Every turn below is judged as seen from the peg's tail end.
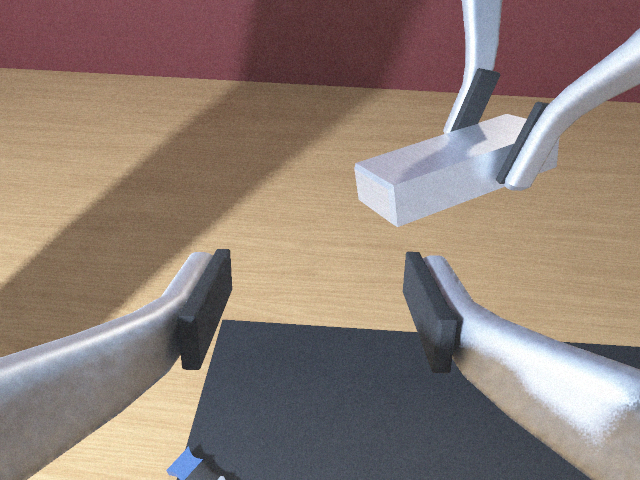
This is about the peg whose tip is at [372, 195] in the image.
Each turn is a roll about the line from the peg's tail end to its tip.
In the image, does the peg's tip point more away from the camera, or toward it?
Toward
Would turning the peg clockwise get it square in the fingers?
No
